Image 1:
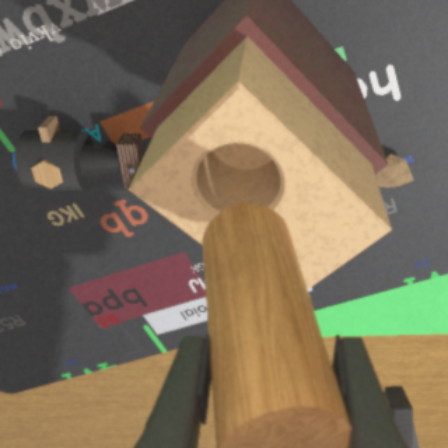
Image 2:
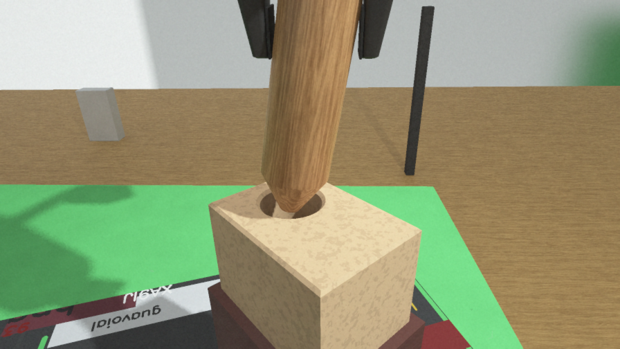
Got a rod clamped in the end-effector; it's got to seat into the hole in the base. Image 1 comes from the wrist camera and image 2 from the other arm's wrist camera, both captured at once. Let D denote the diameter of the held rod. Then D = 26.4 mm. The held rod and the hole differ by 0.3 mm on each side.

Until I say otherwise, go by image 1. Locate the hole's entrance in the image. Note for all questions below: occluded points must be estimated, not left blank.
(238, 183)
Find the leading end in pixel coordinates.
(241, 212)
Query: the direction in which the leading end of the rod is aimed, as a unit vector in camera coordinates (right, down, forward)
[-0.19, -0.56, 0.81]
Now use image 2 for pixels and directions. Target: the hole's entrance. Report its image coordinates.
(291, 200)
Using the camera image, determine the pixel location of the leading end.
(289, 207)
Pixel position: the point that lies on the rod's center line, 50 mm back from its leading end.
(307, 84)
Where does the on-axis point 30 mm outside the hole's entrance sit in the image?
(288, 134)
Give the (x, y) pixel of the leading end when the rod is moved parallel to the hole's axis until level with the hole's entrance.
(289, 212)
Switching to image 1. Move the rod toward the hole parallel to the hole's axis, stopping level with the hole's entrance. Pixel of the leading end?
(241, 209)
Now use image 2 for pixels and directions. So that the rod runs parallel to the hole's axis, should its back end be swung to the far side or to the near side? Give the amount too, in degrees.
far side, 1°
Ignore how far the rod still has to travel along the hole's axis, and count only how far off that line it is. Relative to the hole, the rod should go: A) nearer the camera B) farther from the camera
B
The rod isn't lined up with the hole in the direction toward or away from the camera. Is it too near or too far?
Too near
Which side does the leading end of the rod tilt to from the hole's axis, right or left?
left
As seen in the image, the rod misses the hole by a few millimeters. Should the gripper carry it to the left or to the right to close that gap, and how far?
To the right, 1 mm
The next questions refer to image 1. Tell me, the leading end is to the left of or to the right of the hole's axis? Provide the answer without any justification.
right
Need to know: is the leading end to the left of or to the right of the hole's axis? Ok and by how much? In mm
right, 2 mm
